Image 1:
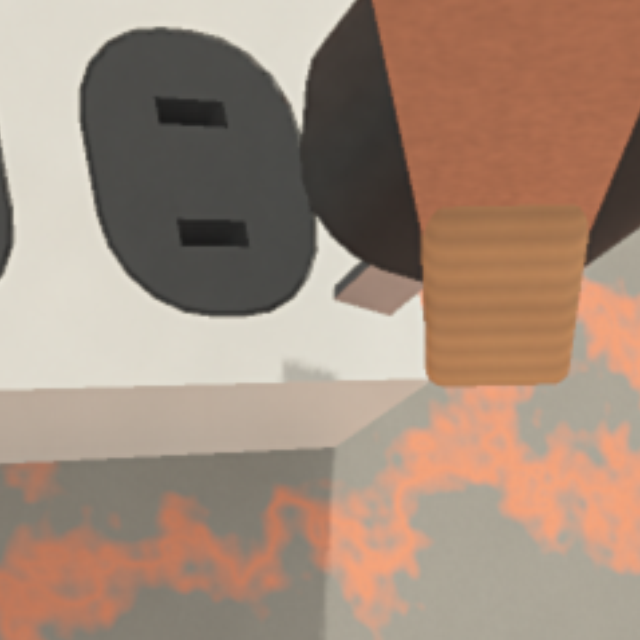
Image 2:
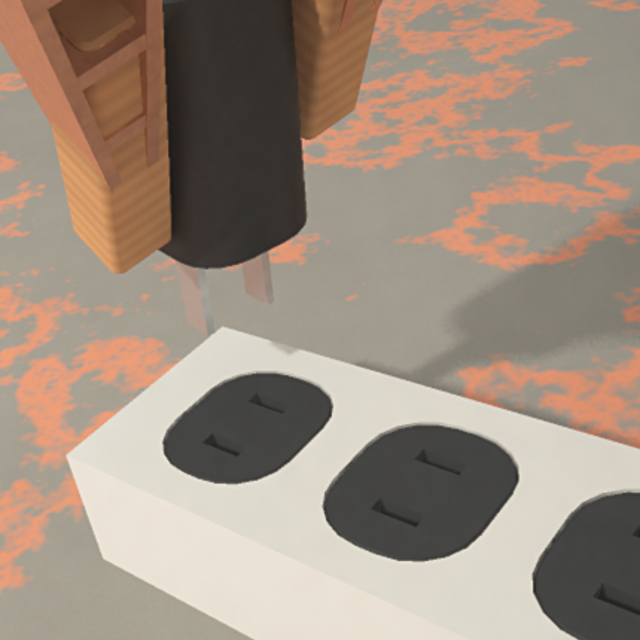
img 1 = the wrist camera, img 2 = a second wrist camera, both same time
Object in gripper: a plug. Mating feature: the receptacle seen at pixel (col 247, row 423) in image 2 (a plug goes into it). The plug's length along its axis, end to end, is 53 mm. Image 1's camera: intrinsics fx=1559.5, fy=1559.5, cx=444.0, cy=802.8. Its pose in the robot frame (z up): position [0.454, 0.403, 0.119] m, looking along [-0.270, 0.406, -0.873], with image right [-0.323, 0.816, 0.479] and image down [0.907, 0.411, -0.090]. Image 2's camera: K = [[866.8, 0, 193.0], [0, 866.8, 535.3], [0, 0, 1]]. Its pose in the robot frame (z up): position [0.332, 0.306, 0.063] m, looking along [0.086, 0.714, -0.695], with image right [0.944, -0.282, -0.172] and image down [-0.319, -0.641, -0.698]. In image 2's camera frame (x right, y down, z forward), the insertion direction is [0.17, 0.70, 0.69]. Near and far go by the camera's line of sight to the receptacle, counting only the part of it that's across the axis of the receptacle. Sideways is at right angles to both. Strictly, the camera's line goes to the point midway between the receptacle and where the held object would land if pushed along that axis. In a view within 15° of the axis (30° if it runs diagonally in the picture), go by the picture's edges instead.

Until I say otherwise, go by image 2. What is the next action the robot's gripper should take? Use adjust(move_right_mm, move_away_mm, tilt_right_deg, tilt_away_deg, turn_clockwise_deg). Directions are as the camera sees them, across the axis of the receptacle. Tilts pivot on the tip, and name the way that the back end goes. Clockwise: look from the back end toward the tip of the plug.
adjust(-0.2, -16.1, -1, 1, -16)
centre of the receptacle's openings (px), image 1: (202, 172)
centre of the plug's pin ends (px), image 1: (365, 242)
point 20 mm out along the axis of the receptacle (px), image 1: (277, 76)
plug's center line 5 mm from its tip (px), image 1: (386, 221)
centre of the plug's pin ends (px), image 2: (231, 314)
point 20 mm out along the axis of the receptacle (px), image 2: (231, 321)
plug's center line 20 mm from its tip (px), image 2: (214, 204)
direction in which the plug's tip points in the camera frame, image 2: [0.16, 0.69, 0.70]
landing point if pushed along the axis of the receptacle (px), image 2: (240, 370)
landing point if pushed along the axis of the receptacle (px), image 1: (317, 286)
